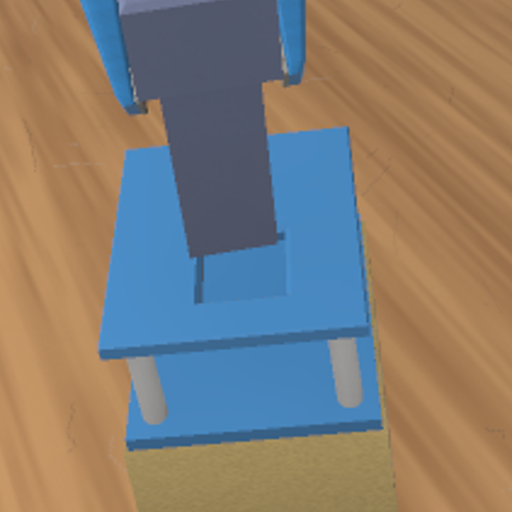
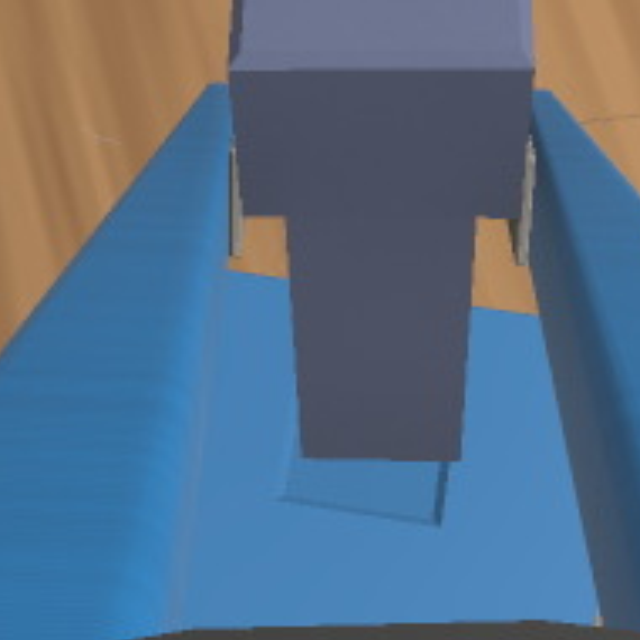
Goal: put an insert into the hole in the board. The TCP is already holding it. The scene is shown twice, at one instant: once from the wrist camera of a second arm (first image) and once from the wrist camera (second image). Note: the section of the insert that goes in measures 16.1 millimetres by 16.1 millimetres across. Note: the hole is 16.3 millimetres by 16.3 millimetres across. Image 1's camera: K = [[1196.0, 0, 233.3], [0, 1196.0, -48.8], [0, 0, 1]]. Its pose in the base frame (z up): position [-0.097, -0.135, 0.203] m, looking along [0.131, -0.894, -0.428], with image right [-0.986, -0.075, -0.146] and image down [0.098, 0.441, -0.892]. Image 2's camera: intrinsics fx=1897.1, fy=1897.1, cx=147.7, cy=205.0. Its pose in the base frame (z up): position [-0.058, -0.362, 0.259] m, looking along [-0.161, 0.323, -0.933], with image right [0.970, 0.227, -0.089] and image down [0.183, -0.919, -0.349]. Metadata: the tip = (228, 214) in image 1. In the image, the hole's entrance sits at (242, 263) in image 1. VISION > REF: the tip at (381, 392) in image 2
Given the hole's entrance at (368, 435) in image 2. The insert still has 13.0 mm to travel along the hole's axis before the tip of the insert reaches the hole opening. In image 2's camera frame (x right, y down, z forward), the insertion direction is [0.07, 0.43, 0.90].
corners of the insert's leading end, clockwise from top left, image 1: (181, 187), (264, 173), (278, 243), (189, 258)
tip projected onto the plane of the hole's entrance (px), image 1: (238, 265)
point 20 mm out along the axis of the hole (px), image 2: (375, 370)
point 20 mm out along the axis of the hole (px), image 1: (227, 184)
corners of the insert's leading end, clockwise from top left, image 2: (306, 326), (457, 328), (460, 462), (301, 458)
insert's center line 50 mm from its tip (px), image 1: (200, 22)
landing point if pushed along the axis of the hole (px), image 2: (376, 433)

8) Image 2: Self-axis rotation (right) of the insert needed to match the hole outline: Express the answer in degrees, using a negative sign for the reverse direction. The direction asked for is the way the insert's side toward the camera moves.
-7

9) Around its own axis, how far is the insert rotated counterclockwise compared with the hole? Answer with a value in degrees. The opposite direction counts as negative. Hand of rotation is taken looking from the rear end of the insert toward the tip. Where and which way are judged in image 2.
+7
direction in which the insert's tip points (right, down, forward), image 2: [0.10, 0.59, 0.80]

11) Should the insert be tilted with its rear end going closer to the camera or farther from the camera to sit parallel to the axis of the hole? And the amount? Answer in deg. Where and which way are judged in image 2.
closer, 10 degrees

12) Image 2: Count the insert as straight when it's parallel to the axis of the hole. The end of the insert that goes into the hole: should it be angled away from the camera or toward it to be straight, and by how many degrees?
Away from the camera, 10°
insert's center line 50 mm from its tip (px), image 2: (380, 82)
